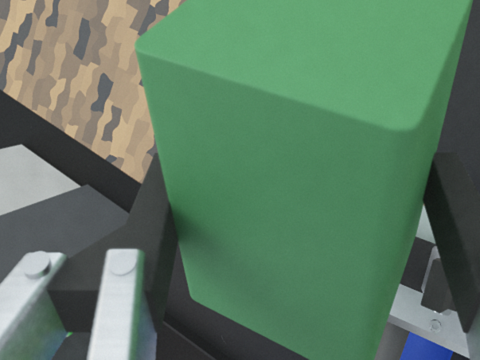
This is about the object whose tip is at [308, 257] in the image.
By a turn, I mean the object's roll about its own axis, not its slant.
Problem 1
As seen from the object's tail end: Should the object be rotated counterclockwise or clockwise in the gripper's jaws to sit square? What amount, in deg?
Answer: counterclockwise, 27°
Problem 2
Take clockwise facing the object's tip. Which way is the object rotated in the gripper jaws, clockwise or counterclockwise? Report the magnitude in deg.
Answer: counterclockwise, 27°
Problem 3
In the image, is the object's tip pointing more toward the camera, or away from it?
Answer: away
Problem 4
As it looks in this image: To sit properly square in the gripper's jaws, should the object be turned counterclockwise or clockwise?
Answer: counterclockwise
